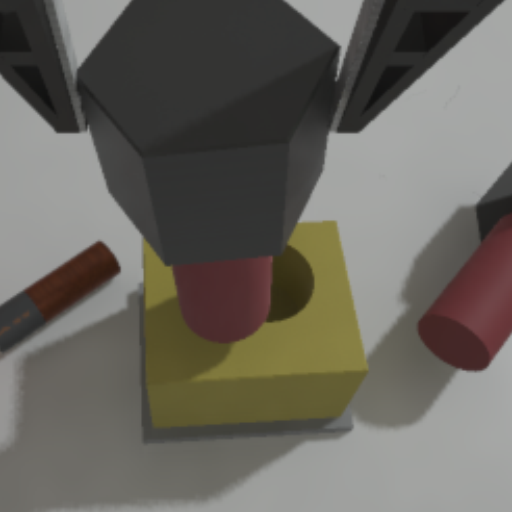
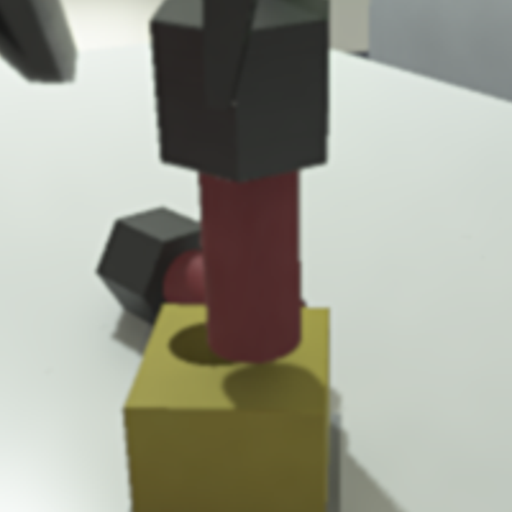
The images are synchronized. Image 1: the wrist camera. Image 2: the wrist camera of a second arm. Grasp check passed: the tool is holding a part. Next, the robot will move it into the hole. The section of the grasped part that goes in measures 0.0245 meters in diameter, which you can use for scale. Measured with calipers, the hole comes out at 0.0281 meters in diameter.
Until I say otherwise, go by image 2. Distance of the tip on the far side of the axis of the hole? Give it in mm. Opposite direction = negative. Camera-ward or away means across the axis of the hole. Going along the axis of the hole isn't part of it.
-14.7

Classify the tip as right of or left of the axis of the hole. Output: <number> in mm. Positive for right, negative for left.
+9.5

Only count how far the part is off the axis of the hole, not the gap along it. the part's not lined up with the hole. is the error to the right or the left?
to the right

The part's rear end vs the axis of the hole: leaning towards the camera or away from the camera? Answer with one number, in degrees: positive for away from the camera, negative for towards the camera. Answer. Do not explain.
-5

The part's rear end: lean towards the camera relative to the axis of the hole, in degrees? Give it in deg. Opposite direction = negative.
+5

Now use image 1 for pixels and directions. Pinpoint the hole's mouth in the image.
[266, 278]

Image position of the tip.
[224, 301]

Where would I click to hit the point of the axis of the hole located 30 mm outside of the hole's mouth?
[277, 219]

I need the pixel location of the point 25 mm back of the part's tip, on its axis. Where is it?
[220, 253]

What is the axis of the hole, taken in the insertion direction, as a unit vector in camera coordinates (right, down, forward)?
[0.00, 0.51, 0.86]

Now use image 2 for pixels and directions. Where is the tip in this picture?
[254, 338]

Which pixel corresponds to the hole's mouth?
[219, 342]

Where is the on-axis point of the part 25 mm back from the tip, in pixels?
[251, 251]

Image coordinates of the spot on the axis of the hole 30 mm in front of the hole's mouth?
[215, 240]

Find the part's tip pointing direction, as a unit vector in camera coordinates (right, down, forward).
[0.01, 0.88, 0.48]

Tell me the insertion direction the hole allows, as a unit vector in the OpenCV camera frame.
[0.00, 0.91, 0.41]

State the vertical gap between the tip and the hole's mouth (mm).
8.3

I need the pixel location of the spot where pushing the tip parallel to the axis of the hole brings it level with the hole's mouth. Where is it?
[255, 366]

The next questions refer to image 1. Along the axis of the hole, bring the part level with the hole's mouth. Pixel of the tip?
[223, 315]

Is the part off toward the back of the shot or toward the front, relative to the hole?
Toward the front
